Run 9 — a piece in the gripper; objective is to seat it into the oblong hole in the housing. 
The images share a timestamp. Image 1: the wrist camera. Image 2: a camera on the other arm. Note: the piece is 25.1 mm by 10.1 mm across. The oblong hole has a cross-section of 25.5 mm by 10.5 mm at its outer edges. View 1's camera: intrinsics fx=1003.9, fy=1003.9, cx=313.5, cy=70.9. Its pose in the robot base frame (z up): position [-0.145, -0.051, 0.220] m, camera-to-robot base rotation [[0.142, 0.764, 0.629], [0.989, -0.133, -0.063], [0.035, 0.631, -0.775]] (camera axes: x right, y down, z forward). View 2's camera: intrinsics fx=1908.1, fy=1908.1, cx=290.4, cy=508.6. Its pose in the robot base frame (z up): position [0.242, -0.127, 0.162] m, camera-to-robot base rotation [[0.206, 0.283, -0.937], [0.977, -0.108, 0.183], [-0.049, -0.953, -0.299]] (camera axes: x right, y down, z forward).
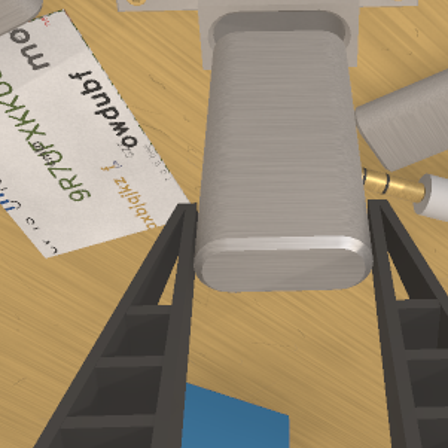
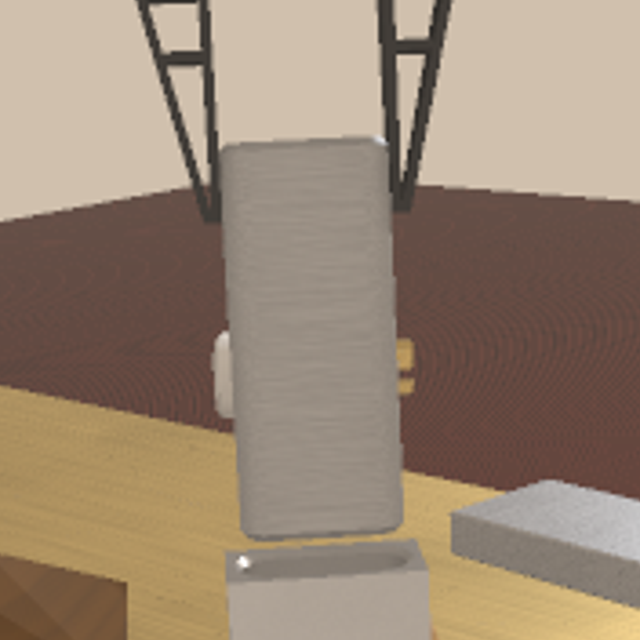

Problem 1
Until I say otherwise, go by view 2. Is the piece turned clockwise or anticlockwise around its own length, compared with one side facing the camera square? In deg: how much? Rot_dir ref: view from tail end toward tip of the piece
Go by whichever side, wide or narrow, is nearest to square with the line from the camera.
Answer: Anticlockwise, 3°

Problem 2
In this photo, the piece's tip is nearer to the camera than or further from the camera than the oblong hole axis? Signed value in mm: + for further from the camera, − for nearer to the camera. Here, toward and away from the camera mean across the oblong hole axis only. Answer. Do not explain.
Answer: 0.0

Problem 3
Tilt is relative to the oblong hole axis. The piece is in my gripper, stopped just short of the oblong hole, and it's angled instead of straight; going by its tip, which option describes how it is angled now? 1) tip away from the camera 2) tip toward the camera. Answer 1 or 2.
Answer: 2

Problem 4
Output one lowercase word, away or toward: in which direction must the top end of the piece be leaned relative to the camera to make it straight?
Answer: toward
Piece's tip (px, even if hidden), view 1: (279, 51)
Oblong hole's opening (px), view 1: (279, 37)
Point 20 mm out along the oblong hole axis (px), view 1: (280, 105)
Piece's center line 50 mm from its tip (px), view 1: (283, 226)
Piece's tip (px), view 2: (322, 533)
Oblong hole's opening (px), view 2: (324, 560)
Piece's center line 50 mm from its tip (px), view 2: (306, 203)
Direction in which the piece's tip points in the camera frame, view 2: [0.05, 0.98, 0.18]
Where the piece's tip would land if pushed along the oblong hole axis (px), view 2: (324, 560)
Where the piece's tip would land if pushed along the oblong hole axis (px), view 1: (279, 37)
